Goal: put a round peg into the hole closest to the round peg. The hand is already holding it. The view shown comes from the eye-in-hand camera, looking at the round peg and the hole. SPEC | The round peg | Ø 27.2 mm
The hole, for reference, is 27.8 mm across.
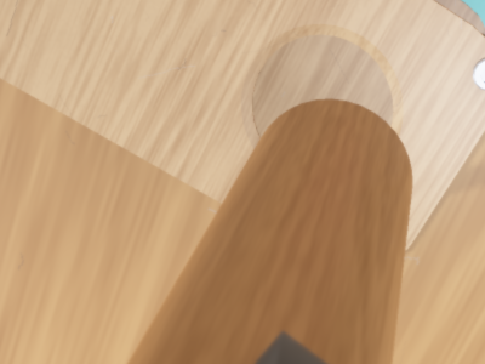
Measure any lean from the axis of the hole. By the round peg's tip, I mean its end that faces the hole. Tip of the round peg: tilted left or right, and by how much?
Right by 2°

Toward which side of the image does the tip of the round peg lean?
Right

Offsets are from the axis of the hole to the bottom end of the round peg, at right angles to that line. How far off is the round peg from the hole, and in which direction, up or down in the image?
4.1 mm down

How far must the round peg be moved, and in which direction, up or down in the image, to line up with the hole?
4.1 mm up

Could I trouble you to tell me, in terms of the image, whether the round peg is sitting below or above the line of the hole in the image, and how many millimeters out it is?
Below, 4.1 mm

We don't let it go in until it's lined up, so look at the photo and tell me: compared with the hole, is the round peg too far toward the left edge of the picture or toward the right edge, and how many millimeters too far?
Toward the right edge, 4.3 mm

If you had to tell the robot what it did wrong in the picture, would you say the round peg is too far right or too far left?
I'd say it's too far right.

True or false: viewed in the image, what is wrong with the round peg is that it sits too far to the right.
True

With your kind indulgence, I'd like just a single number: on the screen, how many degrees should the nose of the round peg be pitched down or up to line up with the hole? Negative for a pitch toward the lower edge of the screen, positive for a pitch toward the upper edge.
-2°

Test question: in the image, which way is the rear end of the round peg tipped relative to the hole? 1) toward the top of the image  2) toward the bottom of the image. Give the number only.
2
